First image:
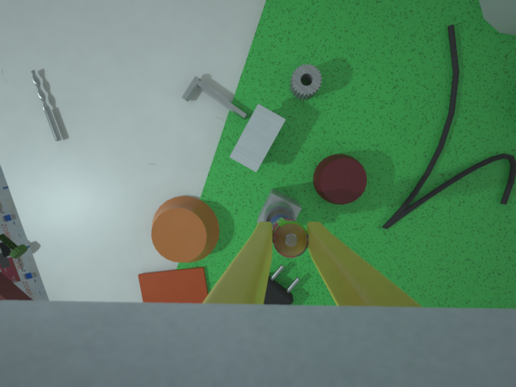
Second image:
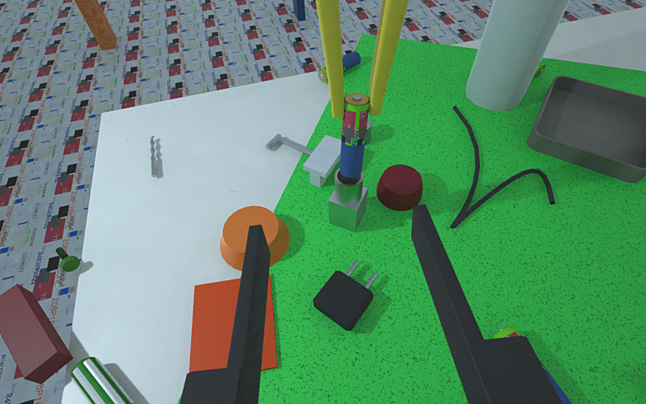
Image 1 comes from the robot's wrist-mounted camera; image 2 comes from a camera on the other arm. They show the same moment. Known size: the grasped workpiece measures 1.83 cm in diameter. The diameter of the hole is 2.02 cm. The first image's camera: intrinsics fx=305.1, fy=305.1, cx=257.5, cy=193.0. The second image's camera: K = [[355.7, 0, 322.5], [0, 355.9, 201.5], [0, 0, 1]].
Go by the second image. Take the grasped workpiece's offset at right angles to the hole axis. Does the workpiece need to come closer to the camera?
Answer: No.
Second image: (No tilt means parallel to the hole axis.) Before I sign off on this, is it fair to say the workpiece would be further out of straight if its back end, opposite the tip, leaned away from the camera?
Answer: Yes
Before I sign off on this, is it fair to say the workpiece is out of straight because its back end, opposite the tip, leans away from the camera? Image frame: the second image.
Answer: Yes
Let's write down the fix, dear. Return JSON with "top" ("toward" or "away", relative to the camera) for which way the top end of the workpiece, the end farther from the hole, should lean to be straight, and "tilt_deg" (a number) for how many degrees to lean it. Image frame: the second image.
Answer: {"top": "toward", "tilt_deg": 8.2}
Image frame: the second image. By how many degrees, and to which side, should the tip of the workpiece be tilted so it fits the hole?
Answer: 1.9° to the right
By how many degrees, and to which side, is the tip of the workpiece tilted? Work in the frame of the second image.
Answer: 1.9° to the left
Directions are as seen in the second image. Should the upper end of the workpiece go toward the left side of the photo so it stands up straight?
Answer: Yes
